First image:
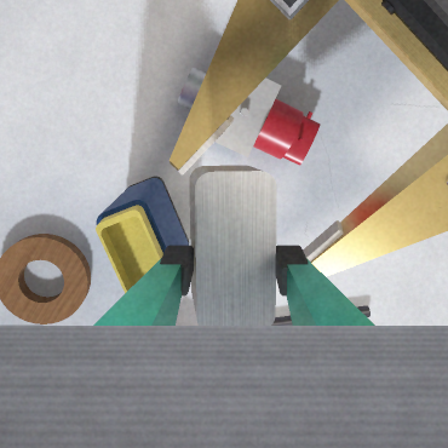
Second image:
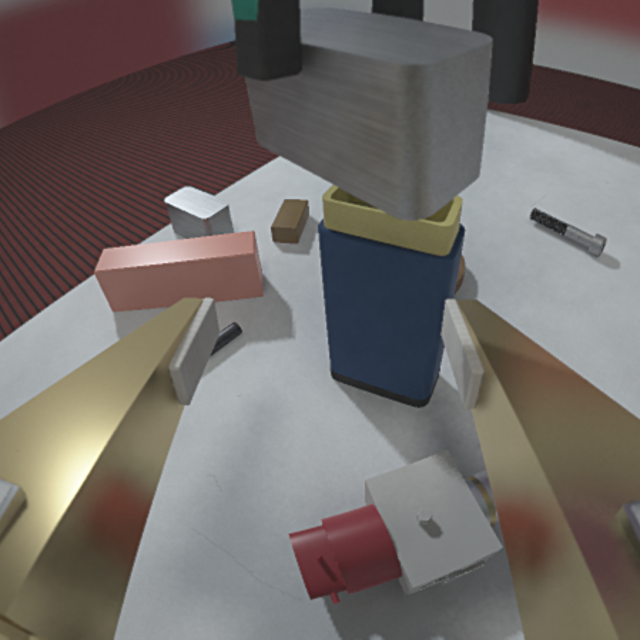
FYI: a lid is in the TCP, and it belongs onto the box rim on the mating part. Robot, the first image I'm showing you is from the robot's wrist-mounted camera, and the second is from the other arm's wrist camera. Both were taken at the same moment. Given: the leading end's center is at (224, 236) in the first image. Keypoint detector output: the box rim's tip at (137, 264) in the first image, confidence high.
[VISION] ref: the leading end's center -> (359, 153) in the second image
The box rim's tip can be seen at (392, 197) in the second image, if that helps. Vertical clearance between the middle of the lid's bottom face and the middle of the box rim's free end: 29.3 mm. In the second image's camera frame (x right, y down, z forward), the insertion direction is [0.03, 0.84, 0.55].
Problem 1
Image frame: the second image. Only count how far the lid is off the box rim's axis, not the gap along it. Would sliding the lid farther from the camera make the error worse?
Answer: No
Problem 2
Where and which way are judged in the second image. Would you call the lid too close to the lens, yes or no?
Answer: Yes
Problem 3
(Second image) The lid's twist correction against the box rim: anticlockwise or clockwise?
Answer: The twist correction is anticlockwise.
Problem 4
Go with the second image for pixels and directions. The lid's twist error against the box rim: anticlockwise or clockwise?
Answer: The twist error is clockwise.
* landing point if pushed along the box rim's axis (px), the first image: (221, 216)
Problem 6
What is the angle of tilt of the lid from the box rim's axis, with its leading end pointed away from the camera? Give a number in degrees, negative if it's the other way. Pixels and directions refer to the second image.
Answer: 4.8
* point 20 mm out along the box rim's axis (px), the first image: (129, 283)
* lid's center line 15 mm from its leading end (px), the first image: (232, 247)
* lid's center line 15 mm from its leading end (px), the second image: (354, 73)
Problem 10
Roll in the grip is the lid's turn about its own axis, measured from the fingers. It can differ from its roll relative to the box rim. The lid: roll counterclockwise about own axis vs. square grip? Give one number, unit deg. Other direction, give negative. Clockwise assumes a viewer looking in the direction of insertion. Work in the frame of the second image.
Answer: 0.2
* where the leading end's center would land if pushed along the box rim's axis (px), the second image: (361, 277)
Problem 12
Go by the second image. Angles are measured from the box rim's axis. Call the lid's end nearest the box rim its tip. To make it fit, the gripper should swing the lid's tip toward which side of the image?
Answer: Left
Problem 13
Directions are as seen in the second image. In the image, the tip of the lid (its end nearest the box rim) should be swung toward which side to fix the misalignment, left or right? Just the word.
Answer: left
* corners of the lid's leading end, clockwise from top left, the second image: (249, 141), (325, 106), (489, 170), (414, 230)
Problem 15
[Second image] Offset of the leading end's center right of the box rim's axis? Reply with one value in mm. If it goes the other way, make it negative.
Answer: -7.3
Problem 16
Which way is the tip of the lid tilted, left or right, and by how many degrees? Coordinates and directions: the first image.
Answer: Left, 4.8 degrees
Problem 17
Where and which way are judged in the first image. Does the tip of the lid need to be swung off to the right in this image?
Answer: Yes.
